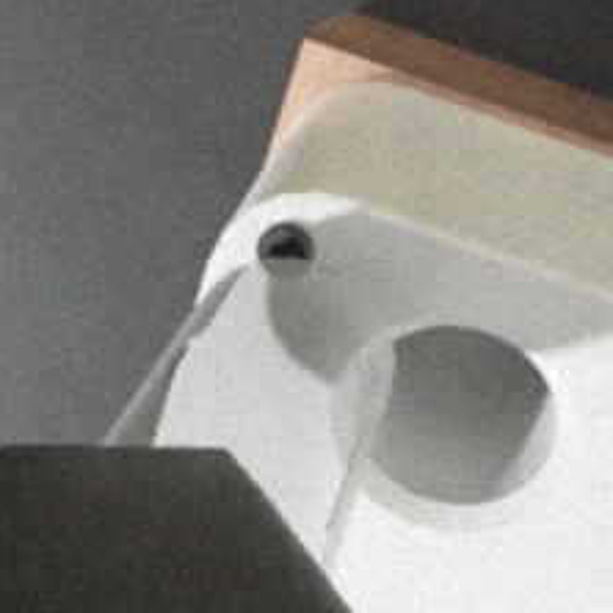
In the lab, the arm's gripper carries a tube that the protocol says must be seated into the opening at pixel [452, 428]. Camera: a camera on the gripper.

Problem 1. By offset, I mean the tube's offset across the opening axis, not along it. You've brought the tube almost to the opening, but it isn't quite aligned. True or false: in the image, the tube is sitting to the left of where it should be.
True
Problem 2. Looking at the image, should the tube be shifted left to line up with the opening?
No
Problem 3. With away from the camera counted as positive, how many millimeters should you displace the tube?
5.1 mm
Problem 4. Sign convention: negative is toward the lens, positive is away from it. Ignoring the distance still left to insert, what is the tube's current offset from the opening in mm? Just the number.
-5.1
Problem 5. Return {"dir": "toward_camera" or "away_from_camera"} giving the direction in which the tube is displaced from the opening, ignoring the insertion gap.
{"dir": "toward_camera"}
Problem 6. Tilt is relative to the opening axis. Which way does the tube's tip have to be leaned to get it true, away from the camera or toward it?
Toward
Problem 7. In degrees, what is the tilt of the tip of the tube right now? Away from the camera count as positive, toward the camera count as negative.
+2°
